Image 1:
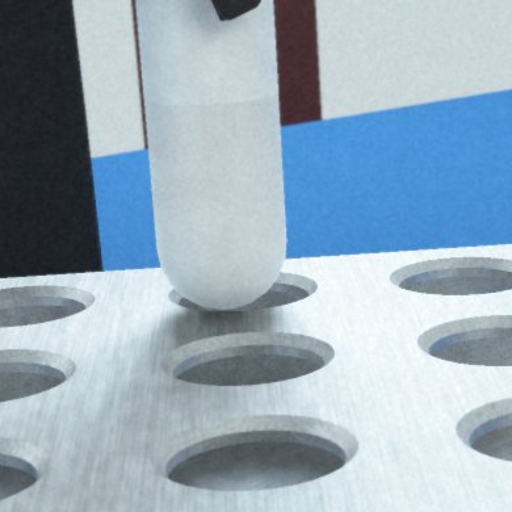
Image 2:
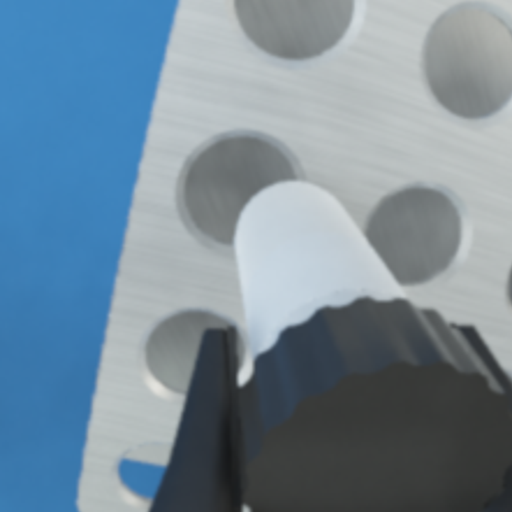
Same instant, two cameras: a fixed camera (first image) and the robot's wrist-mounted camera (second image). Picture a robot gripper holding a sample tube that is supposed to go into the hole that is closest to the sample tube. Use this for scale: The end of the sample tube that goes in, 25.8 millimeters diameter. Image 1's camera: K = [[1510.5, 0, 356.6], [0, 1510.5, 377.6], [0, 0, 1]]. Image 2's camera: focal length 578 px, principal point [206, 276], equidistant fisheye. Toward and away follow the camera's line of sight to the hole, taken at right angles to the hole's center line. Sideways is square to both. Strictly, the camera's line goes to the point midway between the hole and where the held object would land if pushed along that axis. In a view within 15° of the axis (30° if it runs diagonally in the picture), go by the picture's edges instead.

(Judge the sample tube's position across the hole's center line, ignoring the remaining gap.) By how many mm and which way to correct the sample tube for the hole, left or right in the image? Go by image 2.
7.8 mm left
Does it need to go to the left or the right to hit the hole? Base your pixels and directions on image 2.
left
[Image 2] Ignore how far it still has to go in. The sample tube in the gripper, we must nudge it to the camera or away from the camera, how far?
To the camera, 9.8 mm.
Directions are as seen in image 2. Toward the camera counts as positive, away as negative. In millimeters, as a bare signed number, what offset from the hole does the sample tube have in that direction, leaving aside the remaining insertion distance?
-9.8
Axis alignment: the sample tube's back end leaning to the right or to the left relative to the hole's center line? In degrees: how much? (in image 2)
left, 0.2 deg
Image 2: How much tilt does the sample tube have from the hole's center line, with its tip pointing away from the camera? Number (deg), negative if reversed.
0.5
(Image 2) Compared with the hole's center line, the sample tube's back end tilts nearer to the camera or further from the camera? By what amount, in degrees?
nearer, 0.5 deg
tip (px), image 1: [226, 306]
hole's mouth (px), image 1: [243, 290]
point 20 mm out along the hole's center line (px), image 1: [236, 196]
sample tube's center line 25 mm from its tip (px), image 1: [217, 183]
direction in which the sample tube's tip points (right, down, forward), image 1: [0.04, 0.95, 0.31]
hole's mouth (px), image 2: [242, 195]
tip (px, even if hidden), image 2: [286, 221]
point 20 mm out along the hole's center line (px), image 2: [249, 224]
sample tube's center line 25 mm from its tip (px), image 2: [303, 263]
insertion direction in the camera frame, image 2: [-0.02, -0.42, 0.91]
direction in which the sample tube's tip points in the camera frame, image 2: [-0.01, -0.42, 0.91]
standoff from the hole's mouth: 0.2 mm
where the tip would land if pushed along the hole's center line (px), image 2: [286, 221]
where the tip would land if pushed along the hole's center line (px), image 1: [226, 306]
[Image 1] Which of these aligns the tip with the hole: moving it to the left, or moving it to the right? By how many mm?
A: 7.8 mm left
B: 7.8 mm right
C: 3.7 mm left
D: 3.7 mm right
D
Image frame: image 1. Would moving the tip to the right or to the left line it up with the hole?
right
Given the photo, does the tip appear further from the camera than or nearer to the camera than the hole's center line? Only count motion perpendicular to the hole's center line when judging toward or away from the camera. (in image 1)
nearer
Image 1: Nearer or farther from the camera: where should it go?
farther
